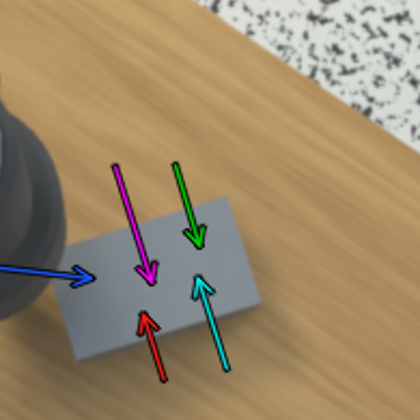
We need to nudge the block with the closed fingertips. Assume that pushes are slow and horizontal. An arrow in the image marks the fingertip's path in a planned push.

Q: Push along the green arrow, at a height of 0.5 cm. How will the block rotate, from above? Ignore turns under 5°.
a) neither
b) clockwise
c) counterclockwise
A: b

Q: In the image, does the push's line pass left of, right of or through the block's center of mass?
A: Right of it

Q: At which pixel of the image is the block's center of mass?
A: (151, 282)
